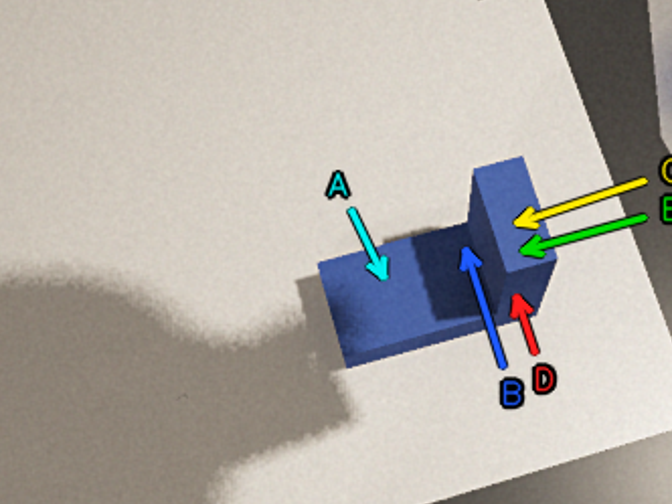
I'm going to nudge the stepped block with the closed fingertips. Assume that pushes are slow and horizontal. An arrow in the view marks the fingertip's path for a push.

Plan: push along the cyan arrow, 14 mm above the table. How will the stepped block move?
It slides, and turns counterclockwise by about 25° (seen from above).

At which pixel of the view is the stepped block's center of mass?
(456, 272)

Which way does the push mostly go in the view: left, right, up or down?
down
